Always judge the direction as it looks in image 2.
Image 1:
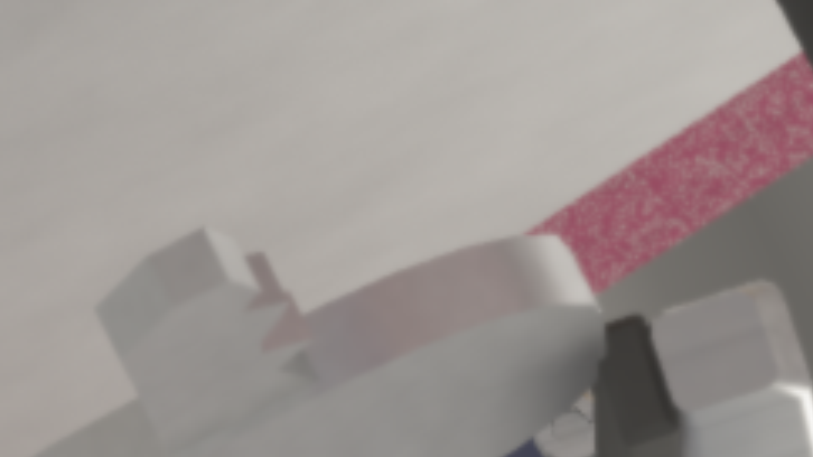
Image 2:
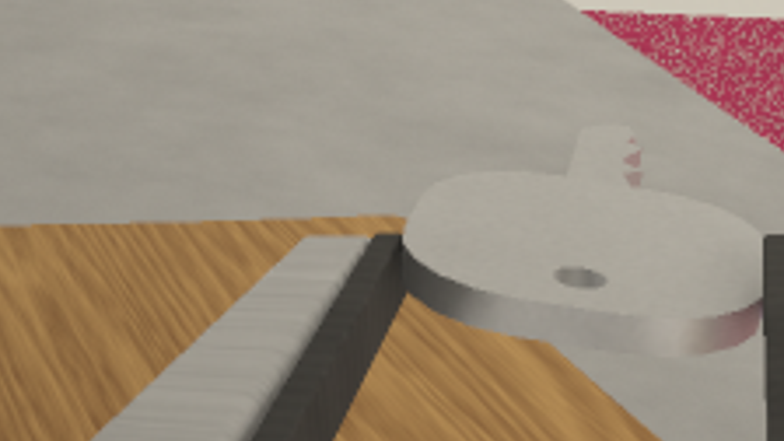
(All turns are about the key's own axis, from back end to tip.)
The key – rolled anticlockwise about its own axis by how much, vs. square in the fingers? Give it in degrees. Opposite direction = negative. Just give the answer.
-9

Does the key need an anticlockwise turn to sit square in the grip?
yes
